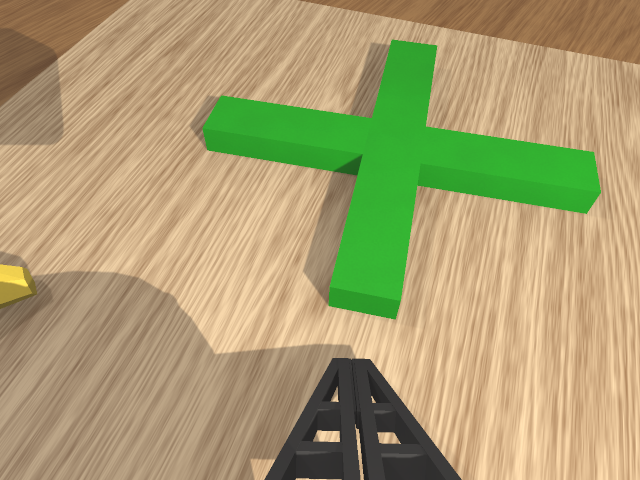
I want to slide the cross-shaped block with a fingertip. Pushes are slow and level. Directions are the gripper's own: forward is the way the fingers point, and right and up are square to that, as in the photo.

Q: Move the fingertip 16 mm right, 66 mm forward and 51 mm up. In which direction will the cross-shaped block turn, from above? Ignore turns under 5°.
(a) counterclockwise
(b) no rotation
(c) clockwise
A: b
